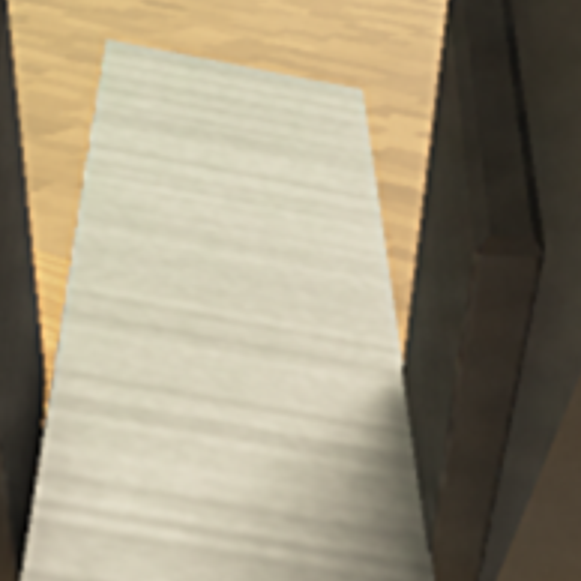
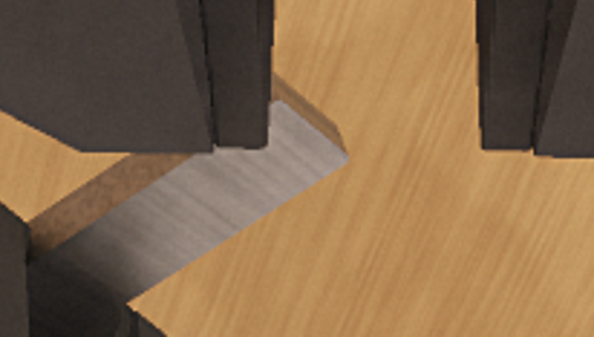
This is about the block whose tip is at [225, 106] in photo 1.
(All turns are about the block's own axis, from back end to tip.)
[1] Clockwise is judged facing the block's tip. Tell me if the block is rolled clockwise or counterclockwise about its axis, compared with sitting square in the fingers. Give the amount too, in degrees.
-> 11° counterclockwise

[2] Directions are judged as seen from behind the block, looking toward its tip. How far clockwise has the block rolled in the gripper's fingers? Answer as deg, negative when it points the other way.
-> 11

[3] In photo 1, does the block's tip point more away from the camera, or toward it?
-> Away

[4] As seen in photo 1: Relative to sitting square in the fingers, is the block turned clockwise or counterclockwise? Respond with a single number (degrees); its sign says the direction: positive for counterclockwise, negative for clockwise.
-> -11
